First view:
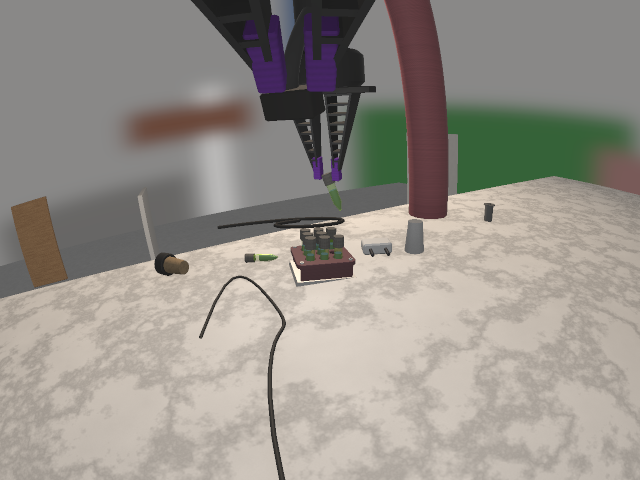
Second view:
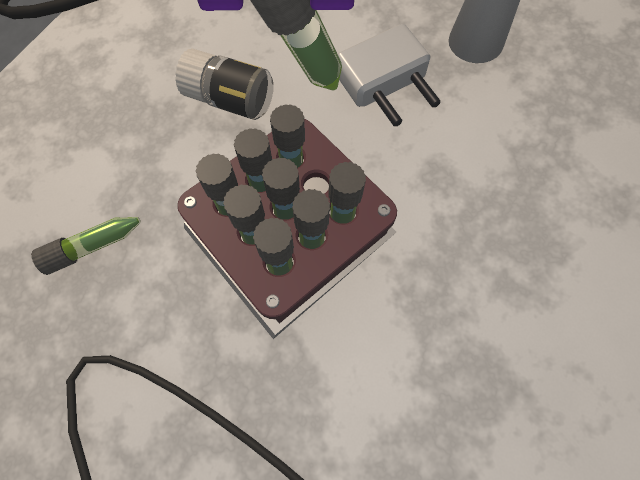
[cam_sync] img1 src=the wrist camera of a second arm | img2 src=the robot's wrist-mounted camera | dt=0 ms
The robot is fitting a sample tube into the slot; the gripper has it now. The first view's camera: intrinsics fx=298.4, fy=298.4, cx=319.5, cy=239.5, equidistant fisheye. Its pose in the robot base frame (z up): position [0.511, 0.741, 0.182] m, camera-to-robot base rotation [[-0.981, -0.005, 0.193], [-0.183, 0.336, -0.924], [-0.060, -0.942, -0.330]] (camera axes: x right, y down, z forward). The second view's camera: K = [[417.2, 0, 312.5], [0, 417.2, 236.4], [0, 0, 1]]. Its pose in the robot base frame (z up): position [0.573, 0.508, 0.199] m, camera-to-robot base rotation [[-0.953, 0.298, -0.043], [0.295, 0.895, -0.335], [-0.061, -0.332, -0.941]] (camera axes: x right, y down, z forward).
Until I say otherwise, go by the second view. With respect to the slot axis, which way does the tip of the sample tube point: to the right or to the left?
Right

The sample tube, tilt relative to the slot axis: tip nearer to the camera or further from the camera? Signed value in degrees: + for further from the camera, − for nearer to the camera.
11

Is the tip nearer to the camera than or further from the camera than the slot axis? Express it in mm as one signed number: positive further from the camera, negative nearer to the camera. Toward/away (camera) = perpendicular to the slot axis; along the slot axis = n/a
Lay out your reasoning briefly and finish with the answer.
The second view: tip at (333, 86), slot at (316, 182)
The first view: tip at (340, 210), slot at (334, 252)
Let g be the gap along the axis, d the offset away from the second view's camera, and s the offset to the right in the second view
s ≈ 4.6 mm
In the second view it looks 25.8 mm out along the axis: 0.49 g + 0.87 d - 0.03 s = 25.8
In the first view it looks 44.7 mm out along the axis: 0.94 g + 0.32 d - 0.16 s = 44.7
Solving: g = 47.2 mm, d = 3.2 mm
So: 3.2
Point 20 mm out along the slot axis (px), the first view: (334, 234)
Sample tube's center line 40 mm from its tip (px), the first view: (326, 175)
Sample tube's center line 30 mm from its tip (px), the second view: (291, 10)
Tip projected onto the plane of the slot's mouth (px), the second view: (328, 176)
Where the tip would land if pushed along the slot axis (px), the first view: (339, 252)

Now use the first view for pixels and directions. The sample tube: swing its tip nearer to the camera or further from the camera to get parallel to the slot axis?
Nearer
